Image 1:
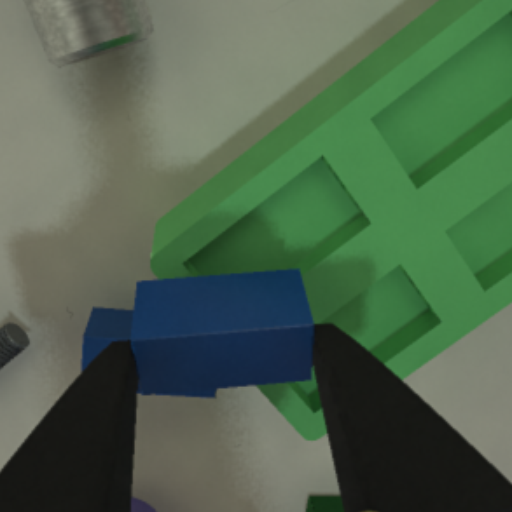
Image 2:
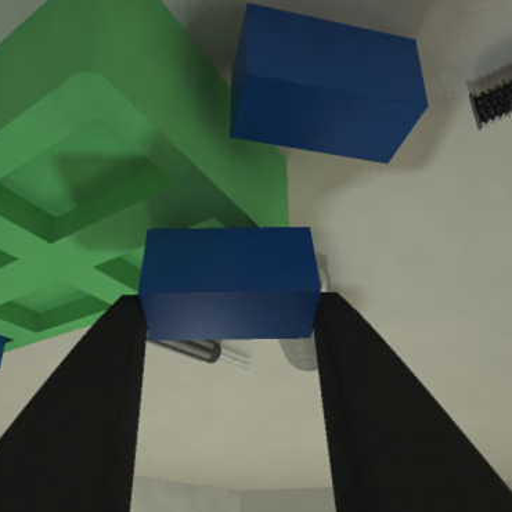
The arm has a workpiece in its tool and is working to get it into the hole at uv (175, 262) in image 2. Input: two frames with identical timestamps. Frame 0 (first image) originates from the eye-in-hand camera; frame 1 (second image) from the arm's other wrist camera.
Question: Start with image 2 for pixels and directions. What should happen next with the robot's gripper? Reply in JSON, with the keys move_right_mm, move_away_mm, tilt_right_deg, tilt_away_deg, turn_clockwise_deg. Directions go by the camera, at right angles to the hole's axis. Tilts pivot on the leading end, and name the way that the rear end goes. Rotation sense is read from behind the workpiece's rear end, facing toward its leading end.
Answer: {"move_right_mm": -15.0, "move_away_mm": 14.5, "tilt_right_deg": -1, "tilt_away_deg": 16, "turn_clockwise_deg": -34}
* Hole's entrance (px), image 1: (277, 243)
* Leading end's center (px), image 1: (220, 301)
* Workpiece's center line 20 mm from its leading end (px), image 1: (225, 355)
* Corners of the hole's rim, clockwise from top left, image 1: (181, 263), (322, 155), (371, 223), (235, 324)
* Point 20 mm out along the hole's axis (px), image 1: (290, 268)
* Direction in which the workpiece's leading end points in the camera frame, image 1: [-0.10, -0.57, 0.81]
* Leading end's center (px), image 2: (229, 253)
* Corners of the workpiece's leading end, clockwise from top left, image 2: (147, 227), (309, 225), (302, 277), (156, 279)
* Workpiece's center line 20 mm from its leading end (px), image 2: (230, 310)
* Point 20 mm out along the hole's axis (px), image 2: (170, 324)
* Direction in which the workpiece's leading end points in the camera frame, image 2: [-0.02, -0.78, 0.62]
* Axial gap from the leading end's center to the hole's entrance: 4.9 mm
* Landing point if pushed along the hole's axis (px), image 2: (229, 238)
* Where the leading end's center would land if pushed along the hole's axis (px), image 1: (219, 294)
